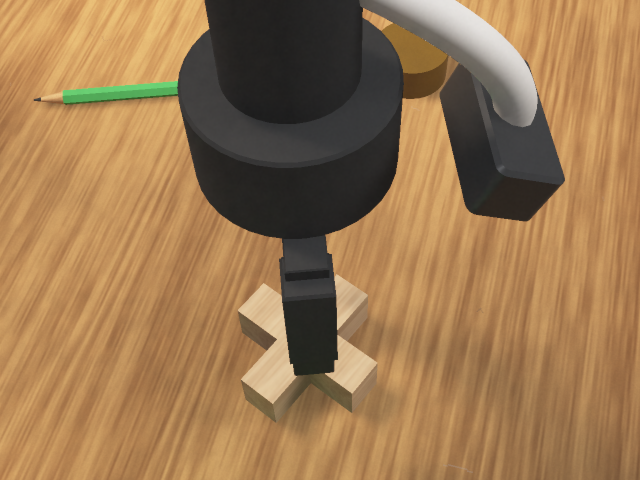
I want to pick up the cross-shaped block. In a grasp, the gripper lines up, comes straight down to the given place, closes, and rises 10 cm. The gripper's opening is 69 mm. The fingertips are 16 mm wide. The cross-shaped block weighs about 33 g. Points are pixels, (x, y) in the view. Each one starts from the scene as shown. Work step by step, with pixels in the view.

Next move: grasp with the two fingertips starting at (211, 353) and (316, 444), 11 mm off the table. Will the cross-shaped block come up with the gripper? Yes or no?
Way in: clear.
The fingers overlap it by 13 mm from their tips.
Width at the pads: 19 mm
Once gripped, the pads press on it head-on.
Weight: about 33 g
Center of mass: (307, 347), 32 mm horizontally from the middle of where it's gripped
The pads can hold that.
Answer: Yes

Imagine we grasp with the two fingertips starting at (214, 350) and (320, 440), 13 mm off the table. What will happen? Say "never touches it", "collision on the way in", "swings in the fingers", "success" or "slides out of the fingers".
Way in: clear.
The fingers overlap it by 11 mm from their tips.
Width at the pads: 19 mm
Once gripped, the pads press on it head-on.
Weight: about 33 g
Center of mass: (307, 347), 31 mm horizontally from the middle of where it's gripped
The pads can hold that.
Answer: success

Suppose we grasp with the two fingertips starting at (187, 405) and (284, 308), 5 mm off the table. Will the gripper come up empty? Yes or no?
Way in: clear.
The fingers overlap it by 18 mm from their tips.
Width at the pads: 23 mm
Once gripped, the pads press on it head-on.
Weight: about 33 g
Center of mass: (307, 347), 26 mm horizontally from the middle of where it's gripped
The pads can hold that.
Answer: No
